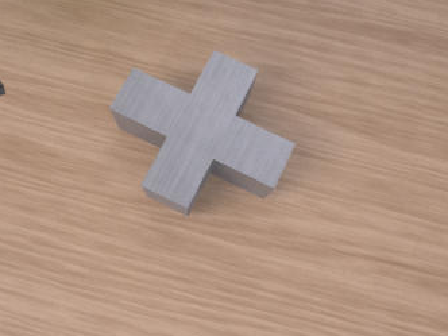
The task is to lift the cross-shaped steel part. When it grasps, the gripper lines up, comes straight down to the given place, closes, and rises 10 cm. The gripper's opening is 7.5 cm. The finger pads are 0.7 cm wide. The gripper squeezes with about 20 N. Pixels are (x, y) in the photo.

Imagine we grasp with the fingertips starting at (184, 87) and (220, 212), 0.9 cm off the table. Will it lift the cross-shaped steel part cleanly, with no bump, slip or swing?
Yes
